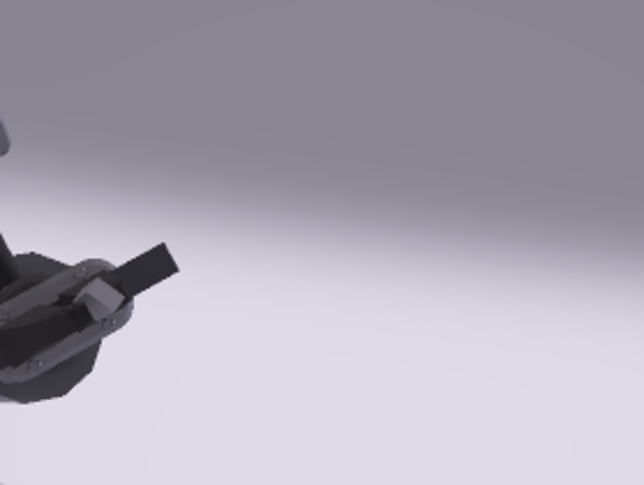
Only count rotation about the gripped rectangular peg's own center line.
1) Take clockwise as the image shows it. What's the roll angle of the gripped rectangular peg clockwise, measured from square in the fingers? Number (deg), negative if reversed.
-25
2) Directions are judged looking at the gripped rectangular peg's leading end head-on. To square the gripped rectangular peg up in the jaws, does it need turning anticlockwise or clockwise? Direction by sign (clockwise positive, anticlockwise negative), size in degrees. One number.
25
